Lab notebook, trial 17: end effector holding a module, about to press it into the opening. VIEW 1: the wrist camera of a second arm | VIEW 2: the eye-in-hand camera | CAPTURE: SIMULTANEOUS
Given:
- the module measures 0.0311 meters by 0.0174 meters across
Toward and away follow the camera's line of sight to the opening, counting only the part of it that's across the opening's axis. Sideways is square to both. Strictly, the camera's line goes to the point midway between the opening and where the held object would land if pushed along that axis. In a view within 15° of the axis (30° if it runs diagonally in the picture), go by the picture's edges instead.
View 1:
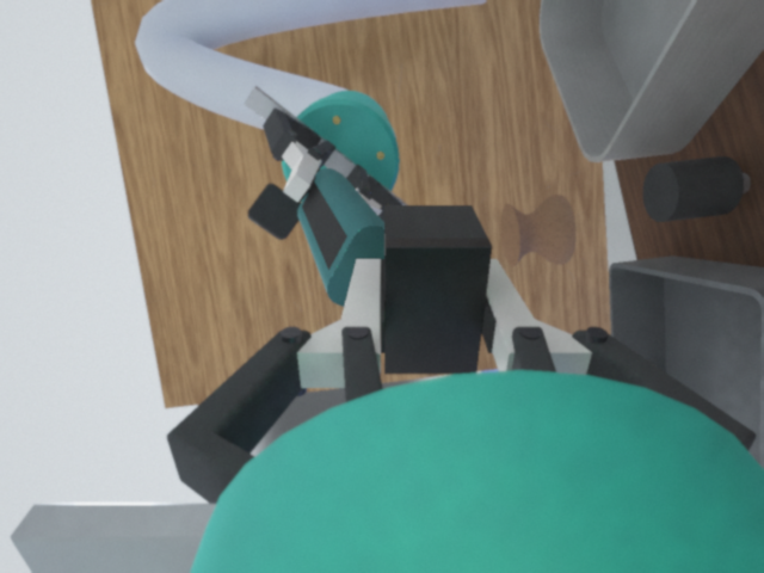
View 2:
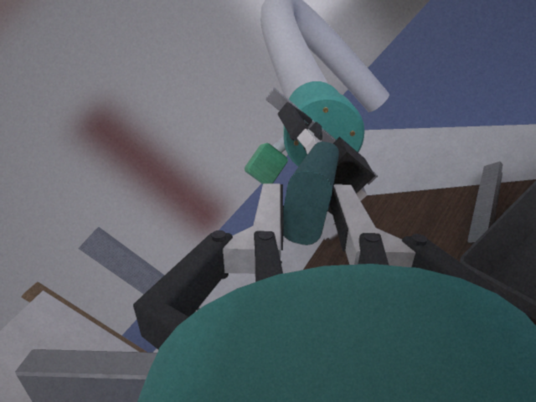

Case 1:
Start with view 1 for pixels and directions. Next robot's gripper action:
Swing the module's back end 16° to the right, pivoting on its leading end. Turn it 31° clockwise, as seen from its back end. Shift the module 20.7 mm to the right and 2.9 mm toward the viewer. Then push it straight in.
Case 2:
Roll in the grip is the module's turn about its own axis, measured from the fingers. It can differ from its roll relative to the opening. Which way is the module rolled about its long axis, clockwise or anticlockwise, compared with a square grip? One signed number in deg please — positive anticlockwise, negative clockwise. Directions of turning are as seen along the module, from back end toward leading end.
-9
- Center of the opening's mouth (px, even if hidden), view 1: [425, 264]
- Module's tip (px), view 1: [363, 269]
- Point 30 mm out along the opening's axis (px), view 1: [419, 230]
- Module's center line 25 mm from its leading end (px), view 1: [347, 242]
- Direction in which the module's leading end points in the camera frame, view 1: [0.28, 0.44, -0.85]
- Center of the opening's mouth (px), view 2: [339, 185]
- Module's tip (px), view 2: [322, 166]
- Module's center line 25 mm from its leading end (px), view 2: [318, 175]
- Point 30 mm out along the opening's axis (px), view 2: [347, 208]
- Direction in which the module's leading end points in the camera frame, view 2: [0.23, -0.30, 0.92]
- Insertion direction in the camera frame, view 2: [0.03, -0.49, 0.87]
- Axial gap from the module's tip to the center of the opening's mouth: 4.4 mm
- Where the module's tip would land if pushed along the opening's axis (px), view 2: [321, 163]
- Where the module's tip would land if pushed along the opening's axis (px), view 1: [362, 275]
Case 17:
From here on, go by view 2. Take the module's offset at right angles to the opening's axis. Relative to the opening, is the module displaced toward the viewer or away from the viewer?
Toward the viewer
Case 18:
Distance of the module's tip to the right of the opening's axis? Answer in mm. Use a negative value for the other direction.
-7.0
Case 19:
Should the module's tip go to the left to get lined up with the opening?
No
